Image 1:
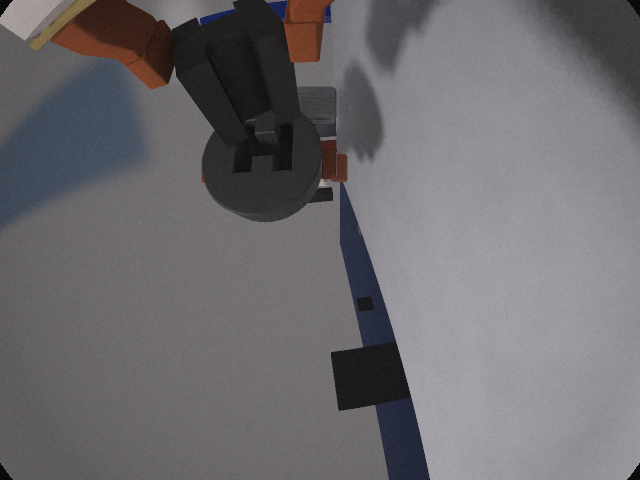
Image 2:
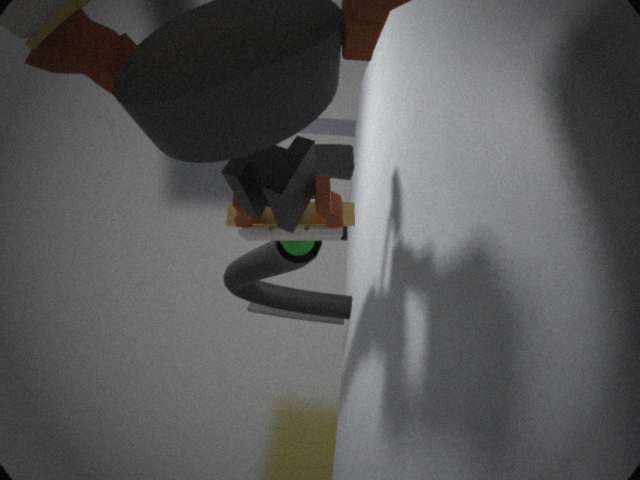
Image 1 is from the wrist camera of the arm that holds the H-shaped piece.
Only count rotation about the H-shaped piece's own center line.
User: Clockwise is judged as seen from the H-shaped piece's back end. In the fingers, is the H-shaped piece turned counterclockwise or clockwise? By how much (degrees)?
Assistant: Counterclockwise, 24°
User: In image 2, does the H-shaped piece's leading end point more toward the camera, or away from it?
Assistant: Toward
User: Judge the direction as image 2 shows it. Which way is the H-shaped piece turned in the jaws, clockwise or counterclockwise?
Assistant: Clockwise
